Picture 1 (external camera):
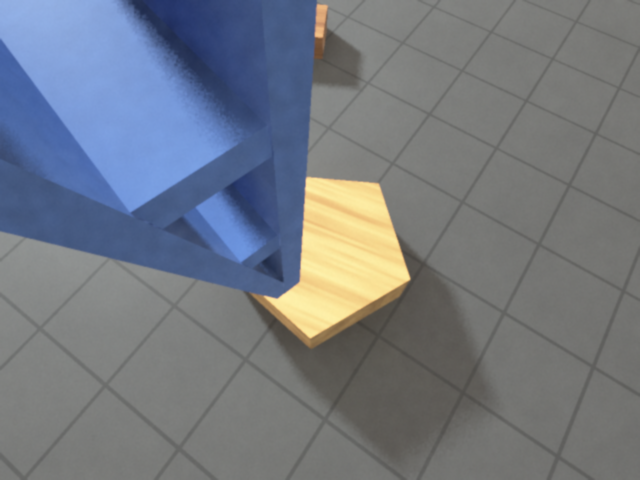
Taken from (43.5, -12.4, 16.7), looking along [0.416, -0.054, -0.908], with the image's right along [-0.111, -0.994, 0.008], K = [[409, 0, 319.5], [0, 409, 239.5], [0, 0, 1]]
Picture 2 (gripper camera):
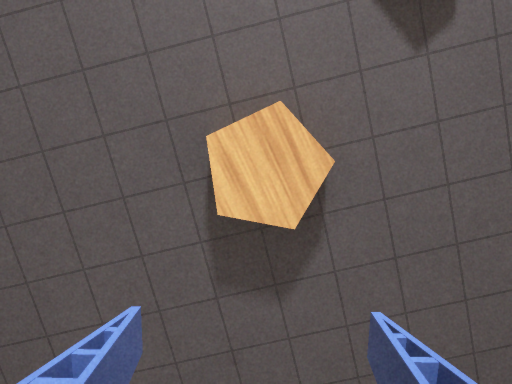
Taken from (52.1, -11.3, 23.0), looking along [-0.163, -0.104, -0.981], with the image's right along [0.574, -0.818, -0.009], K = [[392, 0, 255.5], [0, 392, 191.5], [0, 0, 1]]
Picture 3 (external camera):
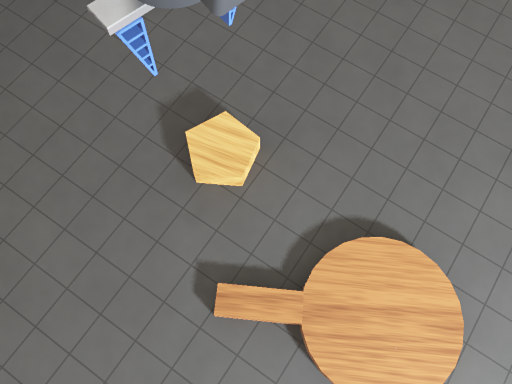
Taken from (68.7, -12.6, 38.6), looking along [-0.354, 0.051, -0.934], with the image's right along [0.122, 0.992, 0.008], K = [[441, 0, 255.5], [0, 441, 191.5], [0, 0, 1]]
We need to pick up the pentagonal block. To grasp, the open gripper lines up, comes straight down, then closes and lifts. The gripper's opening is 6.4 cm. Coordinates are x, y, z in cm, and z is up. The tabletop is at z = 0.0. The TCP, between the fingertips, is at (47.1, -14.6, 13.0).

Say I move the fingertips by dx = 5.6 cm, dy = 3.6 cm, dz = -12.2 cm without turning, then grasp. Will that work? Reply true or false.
false
